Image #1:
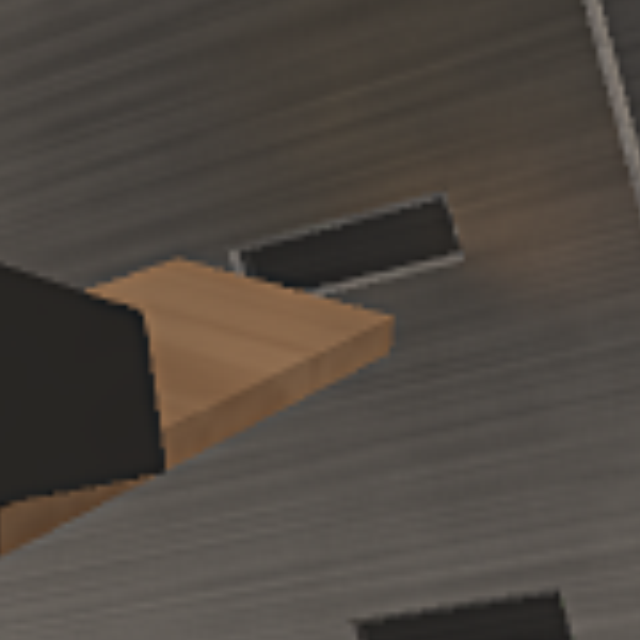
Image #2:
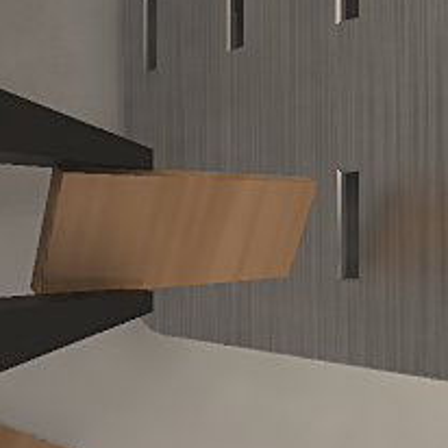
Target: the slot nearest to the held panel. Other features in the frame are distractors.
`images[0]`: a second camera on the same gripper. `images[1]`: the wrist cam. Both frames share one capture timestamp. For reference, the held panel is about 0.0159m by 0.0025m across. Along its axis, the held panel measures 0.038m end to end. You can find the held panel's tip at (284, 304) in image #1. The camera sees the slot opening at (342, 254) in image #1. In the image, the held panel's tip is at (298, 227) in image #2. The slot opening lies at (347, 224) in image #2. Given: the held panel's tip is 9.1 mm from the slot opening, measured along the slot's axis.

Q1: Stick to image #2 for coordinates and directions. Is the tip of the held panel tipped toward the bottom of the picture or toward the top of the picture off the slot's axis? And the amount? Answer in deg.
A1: up, 1°

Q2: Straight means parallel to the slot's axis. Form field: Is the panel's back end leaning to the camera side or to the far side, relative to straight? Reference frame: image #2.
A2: The back end leans 2° to the far side.

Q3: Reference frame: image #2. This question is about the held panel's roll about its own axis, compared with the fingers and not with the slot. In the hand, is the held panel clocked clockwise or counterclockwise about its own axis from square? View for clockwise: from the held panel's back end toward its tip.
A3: clockwise

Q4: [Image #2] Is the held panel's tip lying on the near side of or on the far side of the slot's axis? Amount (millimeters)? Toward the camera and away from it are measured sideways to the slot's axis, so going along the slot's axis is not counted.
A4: far side, 2 mm

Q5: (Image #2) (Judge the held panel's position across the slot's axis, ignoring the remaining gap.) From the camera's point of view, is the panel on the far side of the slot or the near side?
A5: The far side

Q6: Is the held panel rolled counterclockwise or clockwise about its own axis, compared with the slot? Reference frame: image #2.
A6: clockwise

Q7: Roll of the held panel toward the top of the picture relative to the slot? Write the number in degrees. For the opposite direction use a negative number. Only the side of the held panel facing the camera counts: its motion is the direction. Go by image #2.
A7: -26
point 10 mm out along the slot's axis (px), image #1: (263, 279)
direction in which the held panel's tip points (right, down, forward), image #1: [0.32, -0.28, 0.90]
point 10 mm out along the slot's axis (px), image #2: (302, 224)
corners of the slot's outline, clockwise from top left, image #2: (339, 172), (356, 170), (356, 278), (339, 277)
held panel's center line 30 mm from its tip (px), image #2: (110, 231)
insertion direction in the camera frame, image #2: [0.63, 0.00, 0.78]
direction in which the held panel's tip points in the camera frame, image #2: [0.65, -0.02, 0.76]
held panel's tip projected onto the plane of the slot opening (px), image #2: (339, 227)
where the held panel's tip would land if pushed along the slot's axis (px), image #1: (355, 279)
